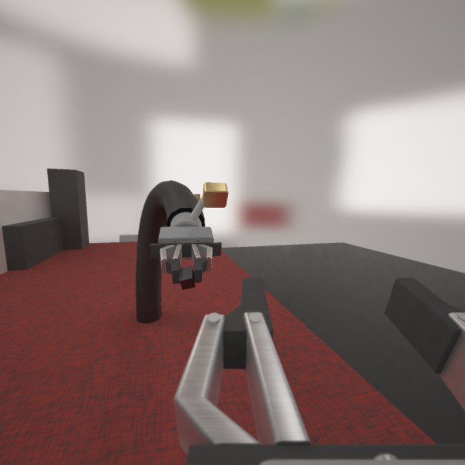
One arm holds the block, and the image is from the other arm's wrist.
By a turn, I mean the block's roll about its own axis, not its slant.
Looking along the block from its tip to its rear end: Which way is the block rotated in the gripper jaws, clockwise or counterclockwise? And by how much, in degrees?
13° counterclockwise

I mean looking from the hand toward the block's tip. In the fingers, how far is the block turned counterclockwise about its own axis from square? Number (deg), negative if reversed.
-13
